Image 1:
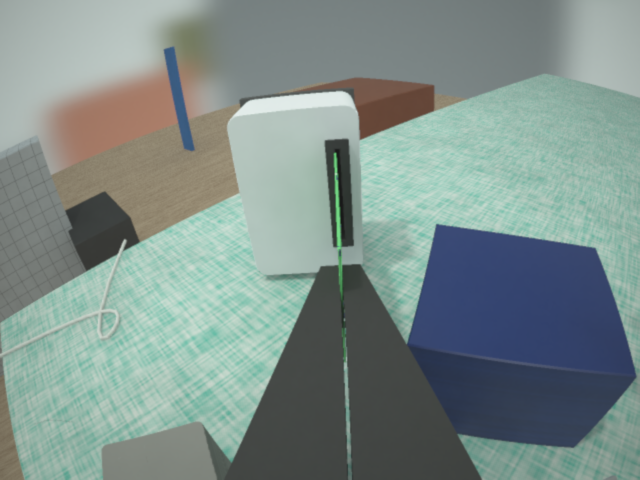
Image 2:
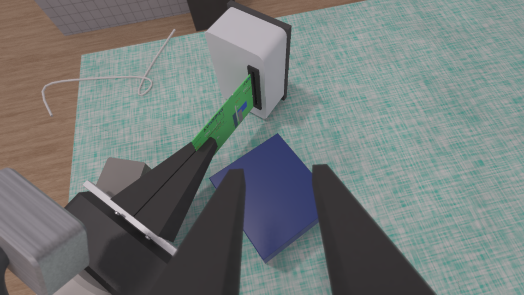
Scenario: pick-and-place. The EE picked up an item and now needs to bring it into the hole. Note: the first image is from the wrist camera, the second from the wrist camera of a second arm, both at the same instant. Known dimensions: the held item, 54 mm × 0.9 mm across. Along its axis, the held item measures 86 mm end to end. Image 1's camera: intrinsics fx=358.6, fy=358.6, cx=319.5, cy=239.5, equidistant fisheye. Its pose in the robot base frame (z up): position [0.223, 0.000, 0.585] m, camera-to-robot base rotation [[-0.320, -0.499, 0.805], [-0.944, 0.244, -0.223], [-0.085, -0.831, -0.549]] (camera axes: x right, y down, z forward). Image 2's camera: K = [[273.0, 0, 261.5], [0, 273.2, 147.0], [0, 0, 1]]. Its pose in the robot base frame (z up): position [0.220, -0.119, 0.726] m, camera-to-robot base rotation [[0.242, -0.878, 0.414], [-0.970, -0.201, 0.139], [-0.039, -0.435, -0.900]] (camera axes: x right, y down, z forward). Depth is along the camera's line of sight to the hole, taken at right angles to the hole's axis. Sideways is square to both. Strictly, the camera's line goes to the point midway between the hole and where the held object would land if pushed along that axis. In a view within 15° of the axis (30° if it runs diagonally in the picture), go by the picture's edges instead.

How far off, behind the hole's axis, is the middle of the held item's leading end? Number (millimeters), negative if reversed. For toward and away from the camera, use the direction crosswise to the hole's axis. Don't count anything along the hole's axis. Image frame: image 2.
1

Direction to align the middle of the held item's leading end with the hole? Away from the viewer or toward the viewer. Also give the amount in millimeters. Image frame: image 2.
Toward, 1 mm
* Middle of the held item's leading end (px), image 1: (338, 200)
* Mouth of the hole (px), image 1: (340, 197)
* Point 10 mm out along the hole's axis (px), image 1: (341, 206)
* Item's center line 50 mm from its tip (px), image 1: (340, 254)
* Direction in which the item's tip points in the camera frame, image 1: [0.02, -0.54, 0.84]
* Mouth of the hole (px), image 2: (254, 90)
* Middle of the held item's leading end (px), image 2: (251, 91)
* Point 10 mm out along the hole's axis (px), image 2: (249, 97)
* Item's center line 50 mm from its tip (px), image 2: (222, 126)
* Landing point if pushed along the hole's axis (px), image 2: (253, 89)
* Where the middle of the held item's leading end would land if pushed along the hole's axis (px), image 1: (337, 197)

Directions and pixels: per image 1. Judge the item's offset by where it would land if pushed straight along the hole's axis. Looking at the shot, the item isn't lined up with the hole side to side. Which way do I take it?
Right

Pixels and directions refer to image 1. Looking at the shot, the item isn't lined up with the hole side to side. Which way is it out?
Left
